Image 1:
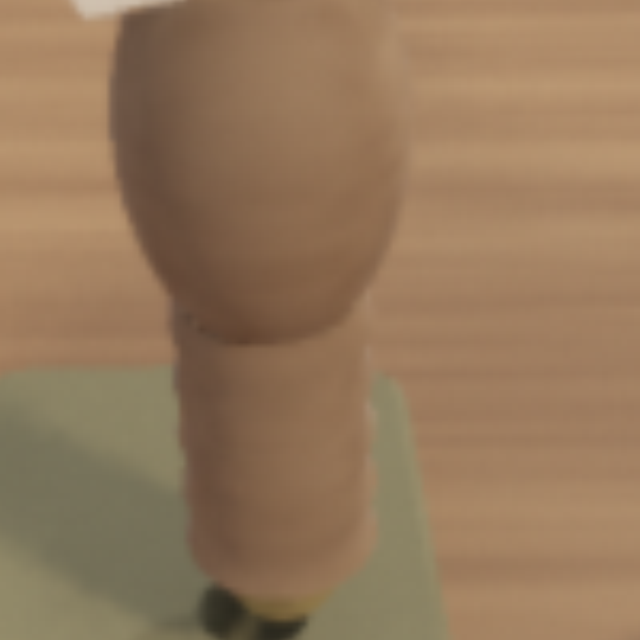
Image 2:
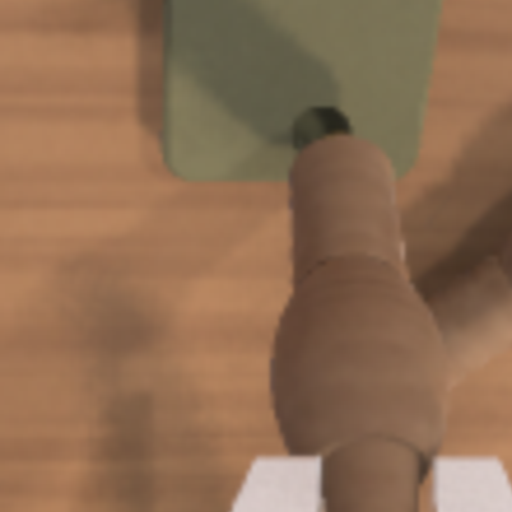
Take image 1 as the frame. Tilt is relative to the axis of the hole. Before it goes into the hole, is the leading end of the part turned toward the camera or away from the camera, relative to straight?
away
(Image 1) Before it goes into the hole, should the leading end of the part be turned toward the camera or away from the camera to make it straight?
toward
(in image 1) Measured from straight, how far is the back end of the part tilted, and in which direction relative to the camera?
5°, toward the camera
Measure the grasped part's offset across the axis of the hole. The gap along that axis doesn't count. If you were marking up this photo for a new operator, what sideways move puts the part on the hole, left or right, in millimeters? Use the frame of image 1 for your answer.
Left, 2.7 mm
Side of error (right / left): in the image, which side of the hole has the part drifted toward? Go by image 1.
Right
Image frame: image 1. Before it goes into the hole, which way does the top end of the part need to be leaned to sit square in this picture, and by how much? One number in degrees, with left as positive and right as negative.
-4°
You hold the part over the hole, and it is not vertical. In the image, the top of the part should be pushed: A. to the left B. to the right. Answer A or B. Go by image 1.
B
